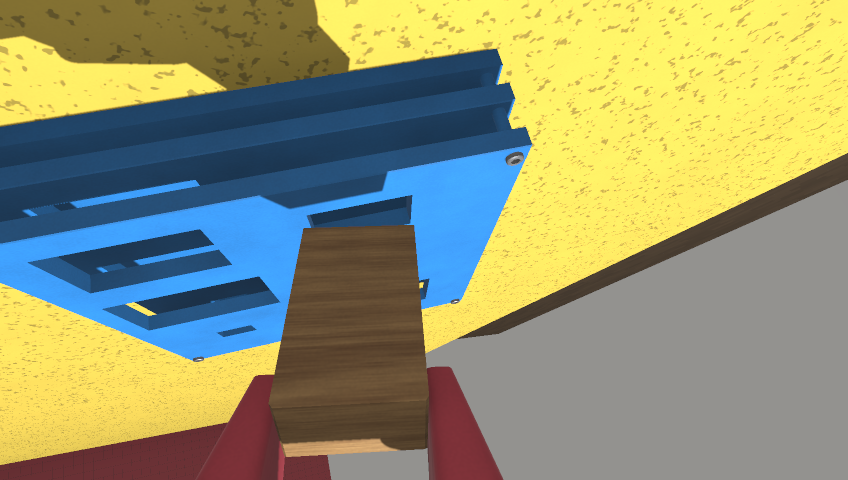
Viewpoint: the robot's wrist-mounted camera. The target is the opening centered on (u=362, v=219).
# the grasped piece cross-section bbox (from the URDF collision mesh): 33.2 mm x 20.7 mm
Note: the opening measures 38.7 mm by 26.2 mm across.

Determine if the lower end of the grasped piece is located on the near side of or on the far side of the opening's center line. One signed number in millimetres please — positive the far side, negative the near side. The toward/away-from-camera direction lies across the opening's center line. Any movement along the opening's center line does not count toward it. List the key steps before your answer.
Tip at [361, 251], opening at [362, 219]
Gap along the axis ≈ 23.6 mm
Pushed straight in, it lands at [347, 186]
Its miss has a component of 35.5 px to the near side
Scale that way ≈ 1.24 px/mm
Offset = 35.5 / 1.24 = 28.6 mm
Final answer: -28.6
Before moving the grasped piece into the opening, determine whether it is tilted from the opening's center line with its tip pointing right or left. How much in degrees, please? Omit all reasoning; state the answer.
right, 9°
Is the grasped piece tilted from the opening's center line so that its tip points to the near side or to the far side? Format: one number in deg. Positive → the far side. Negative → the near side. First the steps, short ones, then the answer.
If it were straight, the grasped piece would be seen about 69° from end-on
It's seen about 39° from end-on
Its tail end leans 69 - 39 = 30° to the near side, so its tip points to the far side
Final answer: 30
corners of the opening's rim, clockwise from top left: [306, 215], [412, 194], [410, 223], [317, 242]
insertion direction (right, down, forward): [-0.24, -0.91, 0.35]
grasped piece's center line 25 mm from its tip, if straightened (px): [377, 328]
